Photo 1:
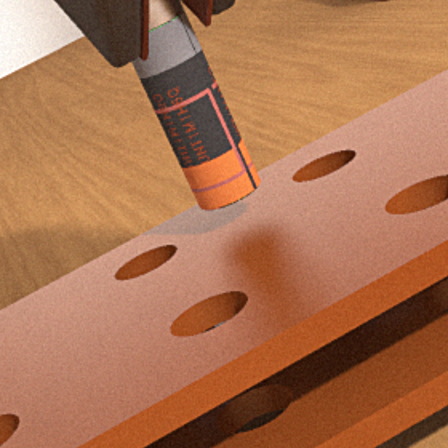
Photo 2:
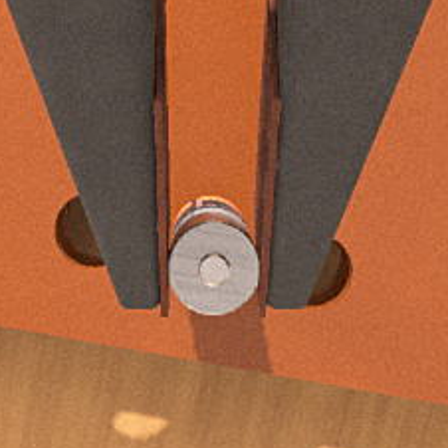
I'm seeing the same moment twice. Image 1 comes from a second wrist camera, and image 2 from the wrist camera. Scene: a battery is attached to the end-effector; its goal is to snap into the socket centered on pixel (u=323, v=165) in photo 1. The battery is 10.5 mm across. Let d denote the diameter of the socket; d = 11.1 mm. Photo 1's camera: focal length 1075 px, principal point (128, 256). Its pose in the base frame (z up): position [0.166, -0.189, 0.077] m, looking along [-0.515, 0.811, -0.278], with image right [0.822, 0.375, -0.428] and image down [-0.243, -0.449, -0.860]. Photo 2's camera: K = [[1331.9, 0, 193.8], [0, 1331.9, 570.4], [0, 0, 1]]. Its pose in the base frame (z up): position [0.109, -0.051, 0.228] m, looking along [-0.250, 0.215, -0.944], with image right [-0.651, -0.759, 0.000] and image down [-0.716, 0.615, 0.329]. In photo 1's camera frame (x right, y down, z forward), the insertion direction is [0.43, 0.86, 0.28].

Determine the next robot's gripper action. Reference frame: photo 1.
Shift the battery 15.4 mm right and 7.7 mm to the far side. Then slide it straight in.
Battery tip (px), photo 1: (231, 195)
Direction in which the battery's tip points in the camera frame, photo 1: [0.43, 0.86, 0.28]
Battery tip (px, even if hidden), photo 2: (209, 233)
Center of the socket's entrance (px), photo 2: (92, 231)
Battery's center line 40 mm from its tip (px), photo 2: (213, 265)
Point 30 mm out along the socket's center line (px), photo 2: (74, 253)
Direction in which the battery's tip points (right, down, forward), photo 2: [0.00, -0.33, 0.94]
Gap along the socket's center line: 3.9 mm
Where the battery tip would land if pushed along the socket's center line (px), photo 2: (209, 231)
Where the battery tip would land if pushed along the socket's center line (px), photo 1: (240, 217)
